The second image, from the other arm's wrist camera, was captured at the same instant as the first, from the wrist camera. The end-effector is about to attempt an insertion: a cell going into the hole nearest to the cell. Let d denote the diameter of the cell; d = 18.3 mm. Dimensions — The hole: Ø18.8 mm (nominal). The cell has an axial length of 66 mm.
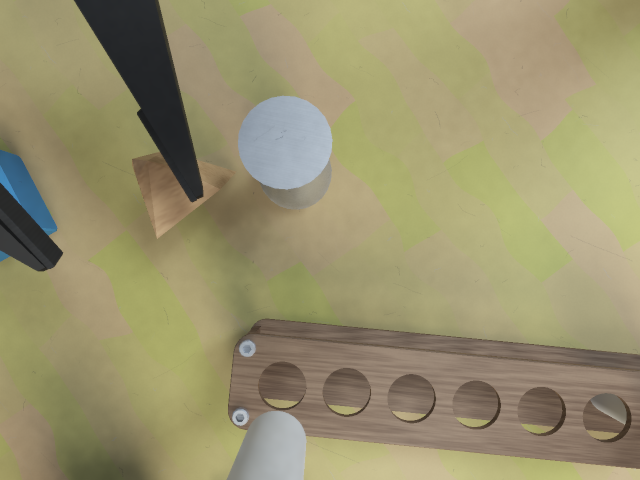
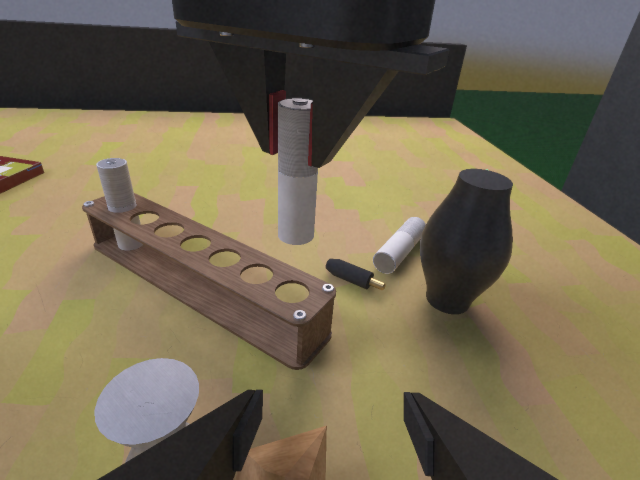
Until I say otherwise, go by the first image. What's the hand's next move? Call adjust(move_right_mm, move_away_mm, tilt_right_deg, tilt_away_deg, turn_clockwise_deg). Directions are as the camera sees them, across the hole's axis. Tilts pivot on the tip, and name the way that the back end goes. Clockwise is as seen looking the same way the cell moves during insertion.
adjust(-2.8, -4.3, 0, 0, 0)
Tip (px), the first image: (275, 441)
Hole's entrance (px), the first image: (282, 386)
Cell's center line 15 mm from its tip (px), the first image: (268, 470)
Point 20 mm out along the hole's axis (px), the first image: (275, 407)
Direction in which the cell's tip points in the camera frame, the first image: [0.01, 0.04, 1.00]
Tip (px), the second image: (295, 235)
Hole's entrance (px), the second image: (292, 291)
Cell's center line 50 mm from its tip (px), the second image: (298, 138)
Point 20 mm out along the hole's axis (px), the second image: (293, 261)
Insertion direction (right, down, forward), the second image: [-0.06, 0.84, 0.54]
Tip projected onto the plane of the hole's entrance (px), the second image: (294, 285)
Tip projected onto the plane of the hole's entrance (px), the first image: (286, 398)
